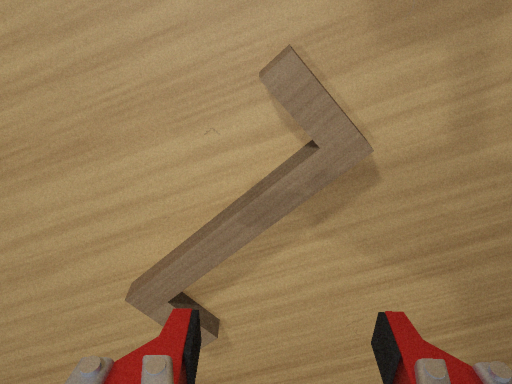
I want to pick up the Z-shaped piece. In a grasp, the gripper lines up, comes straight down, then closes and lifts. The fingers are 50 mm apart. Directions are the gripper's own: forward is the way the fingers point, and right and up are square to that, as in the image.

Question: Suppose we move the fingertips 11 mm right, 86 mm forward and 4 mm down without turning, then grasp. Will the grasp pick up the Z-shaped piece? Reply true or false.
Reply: false

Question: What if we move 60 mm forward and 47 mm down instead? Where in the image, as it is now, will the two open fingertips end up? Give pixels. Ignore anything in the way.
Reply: [222, 293] and [324, 295]

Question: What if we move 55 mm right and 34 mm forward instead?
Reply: [363, 252] and [498, 254]

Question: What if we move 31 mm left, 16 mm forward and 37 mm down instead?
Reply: [130, 358] and [264, 360]

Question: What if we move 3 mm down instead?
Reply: [201, 333] and [371, 335]
